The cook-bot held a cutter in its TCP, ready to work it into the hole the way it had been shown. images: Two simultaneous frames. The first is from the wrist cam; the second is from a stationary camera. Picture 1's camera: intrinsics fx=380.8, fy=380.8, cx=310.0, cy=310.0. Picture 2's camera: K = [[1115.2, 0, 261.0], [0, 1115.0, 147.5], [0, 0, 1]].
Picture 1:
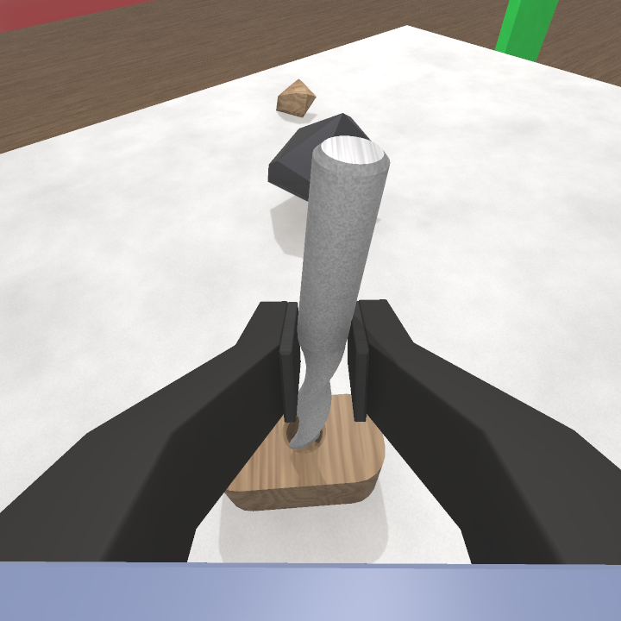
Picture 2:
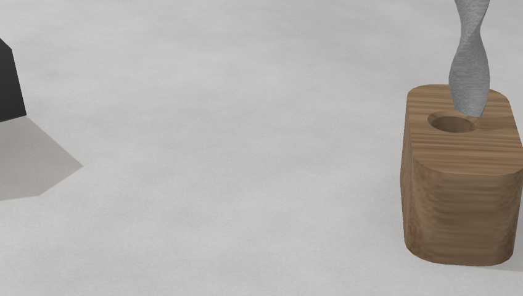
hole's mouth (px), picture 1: (304, 431)
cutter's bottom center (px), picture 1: (304, 438)
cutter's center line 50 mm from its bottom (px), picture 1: (320, 342)
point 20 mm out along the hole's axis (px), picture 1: (300, 405)
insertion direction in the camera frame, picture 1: [0.04, 0.63, 0.78]
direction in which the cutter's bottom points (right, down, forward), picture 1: [-0.08, 0.68, 0.73]
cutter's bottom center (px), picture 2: (468, 111)
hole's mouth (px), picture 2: (453, 121)
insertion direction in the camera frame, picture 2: [-0.02, 0.89, 0.45]
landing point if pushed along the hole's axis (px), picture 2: (467, 121)
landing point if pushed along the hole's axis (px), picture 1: (305, 442)

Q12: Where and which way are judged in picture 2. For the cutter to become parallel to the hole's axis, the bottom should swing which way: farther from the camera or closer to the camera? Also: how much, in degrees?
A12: farther, 7 deg

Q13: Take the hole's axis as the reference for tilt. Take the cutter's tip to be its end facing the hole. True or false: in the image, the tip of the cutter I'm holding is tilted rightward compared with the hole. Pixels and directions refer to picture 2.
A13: True

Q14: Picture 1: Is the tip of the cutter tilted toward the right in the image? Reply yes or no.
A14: no

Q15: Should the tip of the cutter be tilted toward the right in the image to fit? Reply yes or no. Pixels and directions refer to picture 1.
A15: yes

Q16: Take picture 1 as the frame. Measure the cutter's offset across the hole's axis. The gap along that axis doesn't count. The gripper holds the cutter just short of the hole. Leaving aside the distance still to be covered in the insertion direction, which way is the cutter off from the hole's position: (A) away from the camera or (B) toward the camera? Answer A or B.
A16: B

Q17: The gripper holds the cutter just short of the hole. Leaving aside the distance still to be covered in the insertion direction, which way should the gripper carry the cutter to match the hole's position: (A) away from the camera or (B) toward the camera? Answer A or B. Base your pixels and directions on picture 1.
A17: A
